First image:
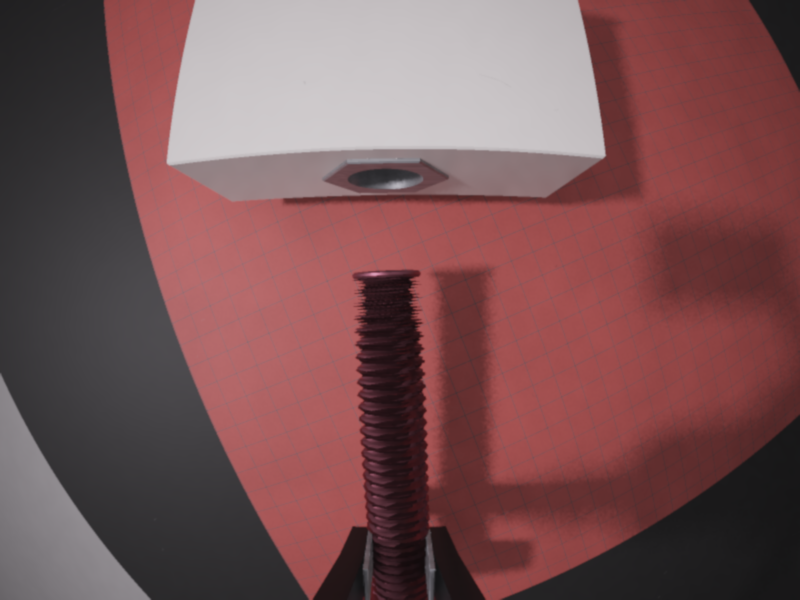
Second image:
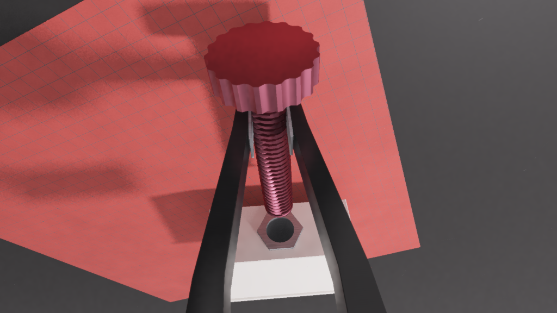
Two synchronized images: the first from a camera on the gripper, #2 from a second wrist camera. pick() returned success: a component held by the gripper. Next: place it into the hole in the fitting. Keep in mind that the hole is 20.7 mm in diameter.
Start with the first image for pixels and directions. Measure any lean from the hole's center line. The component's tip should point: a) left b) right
b
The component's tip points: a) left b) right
a
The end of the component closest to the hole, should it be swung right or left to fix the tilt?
It should be swung right.
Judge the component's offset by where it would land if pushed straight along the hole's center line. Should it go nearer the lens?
Yes
